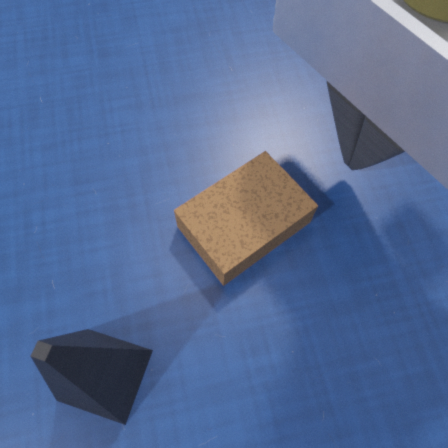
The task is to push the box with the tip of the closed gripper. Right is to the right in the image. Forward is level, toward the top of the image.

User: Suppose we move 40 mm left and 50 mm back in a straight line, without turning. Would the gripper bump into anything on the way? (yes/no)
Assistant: yes
